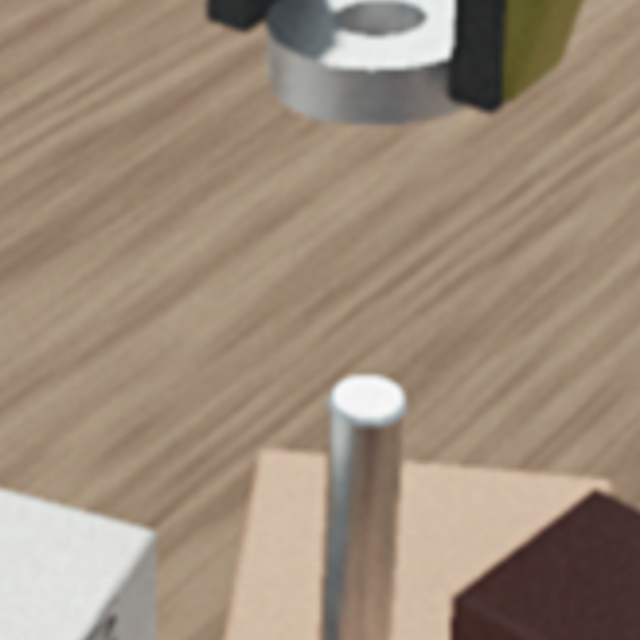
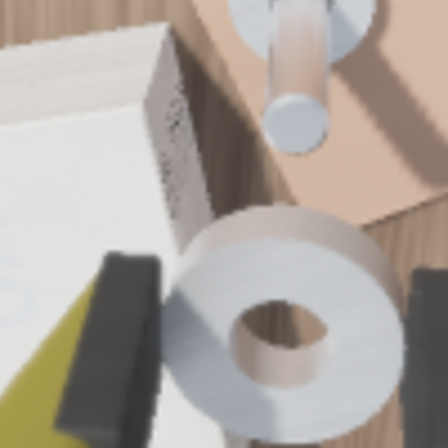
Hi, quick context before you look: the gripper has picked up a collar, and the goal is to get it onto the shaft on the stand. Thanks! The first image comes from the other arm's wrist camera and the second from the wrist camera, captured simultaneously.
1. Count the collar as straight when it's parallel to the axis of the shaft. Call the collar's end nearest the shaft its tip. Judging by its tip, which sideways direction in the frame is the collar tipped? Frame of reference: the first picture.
Right
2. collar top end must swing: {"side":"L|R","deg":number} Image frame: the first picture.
{"side":"R","deg":4}
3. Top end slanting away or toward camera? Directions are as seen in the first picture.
away
